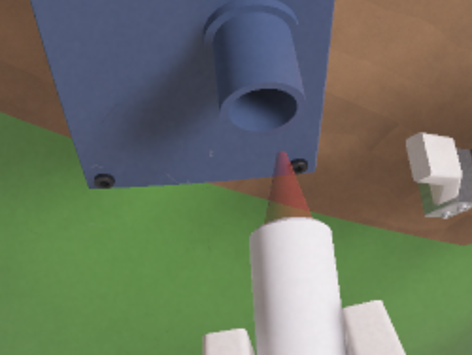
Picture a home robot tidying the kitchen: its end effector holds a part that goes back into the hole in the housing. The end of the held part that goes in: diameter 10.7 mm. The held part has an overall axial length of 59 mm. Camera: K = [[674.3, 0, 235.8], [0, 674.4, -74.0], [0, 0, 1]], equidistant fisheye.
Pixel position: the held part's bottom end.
[281, 154]

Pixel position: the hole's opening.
[263, 110]

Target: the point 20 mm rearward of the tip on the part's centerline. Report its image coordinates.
[290, 238]

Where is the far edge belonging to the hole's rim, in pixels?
[266, 130]

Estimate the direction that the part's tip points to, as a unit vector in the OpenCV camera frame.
[-0.05, -0.65, 0.76]

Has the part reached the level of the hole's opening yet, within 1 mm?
Yes

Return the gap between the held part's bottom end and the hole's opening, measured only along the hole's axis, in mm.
0.2 mm

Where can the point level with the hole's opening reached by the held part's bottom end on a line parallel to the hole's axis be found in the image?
[281, 153]

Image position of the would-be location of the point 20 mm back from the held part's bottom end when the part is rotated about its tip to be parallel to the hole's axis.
[295, 234]

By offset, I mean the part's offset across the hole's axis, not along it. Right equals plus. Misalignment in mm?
2.2 mm

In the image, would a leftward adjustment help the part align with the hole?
Yes

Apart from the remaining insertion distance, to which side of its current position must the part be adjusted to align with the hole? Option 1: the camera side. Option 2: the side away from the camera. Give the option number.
1

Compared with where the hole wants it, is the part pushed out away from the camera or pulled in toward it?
Pushed out

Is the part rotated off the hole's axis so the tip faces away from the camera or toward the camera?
Toward

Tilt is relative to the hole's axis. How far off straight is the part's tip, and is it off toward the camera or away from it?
4°, toward the camera
